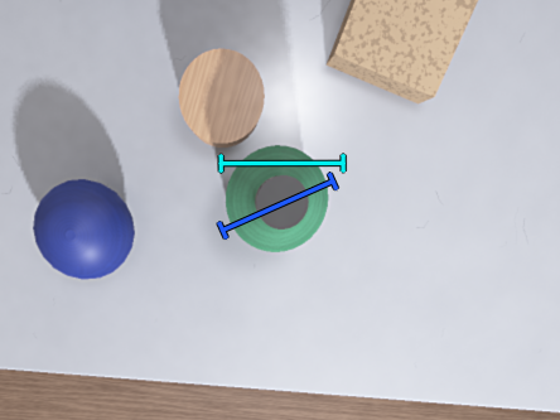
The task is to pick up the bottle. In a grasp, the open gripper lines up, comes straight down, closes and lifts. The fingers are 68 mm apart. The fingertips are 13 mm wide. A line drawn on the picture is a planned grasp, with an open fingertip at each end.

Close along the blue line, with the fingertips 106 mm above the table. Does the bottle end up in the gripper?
Yes
